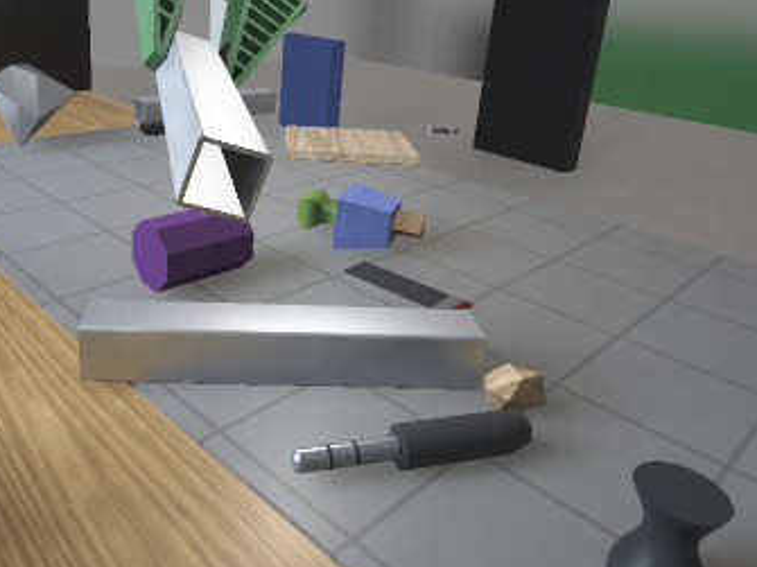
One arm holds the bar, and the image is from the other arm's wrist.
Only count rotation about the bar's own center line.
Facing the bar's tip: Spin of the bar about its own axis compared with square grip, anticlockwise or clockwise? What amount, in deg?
16 degrees anticlockwise
